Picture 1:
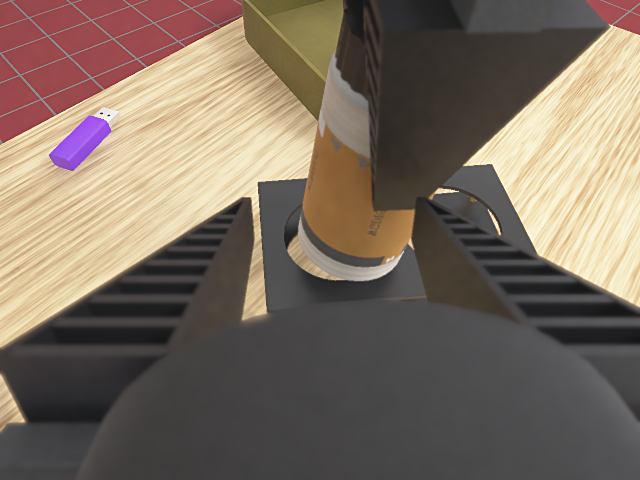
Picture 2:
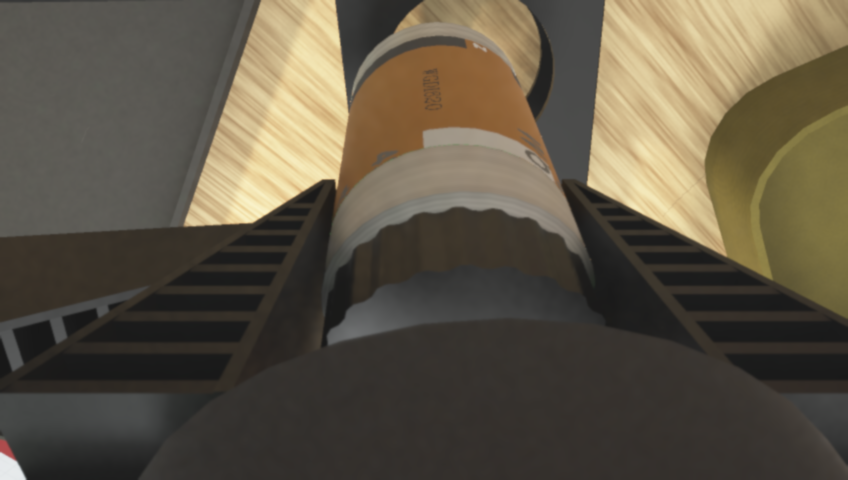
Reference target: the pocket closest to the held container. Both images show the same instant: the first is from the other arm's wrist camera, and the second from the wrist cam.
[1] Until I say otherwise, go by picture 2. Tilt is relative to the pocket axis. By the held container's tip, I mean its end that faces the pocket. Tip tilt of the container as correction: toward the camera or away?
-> As correction, the tip should be tilted 7° away from the camera.
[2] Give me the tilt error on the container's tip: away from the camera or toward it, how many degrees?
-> Toward the camera, 7°
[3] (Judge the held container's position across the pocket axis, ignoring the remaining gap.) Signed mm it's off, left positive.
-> 10 mm
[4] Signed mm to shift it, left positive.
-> -10 mm
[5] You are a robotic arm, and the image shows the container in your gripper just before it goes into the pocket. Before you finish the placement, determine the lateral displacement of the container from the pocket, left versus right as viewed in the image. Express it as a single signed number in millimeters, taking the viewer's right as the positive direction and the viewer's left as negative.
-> -10 mm
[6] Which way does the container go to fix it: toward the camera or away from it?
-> Toward the camera, 2 mm.
